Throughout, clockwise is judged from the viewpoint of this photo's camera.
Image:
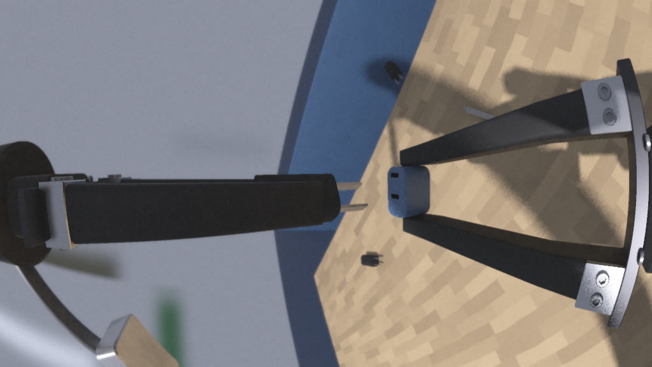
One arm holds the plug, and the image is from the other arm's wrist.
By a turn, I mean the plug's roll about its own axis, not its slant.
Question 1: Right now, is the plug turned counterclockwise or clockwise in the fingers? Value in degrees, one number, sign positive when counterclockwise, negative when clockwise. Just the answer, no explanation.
+30.0

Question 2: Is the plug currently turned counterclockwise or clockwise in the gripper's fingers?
counterclockwise
